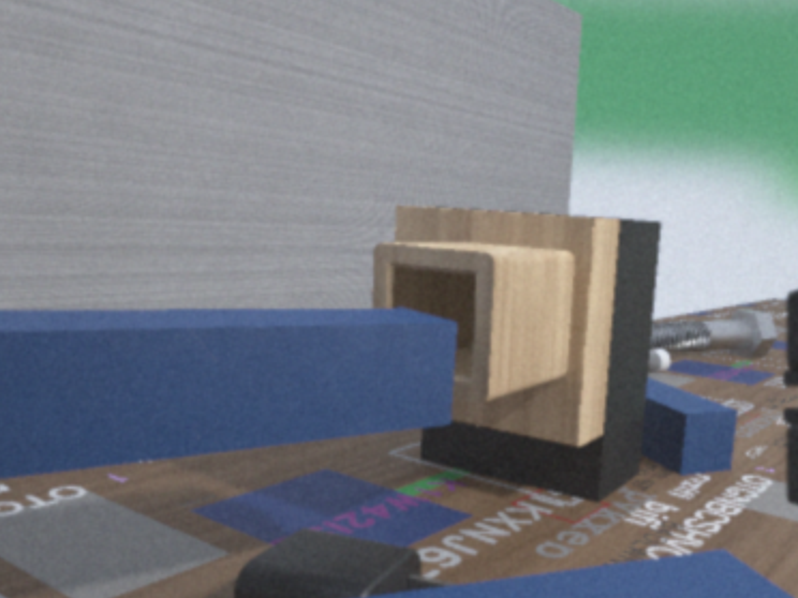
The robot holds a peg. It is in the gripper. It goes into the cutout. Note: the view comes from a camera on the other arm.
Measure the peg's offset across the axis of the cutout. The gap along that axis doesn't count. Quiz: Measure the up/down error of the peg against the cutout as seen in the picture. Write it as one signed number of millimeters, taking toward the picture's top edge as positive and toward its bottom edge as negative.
-9.6 mm
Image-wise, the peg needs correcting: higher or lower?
Higher
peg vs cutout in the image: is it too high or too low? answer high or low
low
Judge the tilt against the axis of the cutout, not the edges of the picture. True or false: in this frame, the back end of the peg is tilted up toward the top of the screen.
True
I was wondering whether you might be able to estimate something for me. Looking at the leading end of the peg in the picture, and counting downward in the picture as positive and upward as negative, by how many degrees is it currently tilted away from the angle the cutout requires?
+7°
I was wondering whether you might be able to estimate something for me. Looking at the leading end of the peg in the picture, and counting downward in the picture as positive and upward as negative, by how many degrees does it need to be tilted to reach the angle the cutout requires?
-7°
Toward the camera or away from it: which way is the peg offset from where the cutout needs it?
Toward
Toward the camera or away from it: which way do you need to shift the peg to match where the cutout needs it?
Away
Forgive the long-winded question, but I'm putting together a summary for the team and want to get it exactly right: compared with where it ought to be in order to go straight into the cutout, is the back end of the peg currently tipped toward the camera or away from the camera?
Away
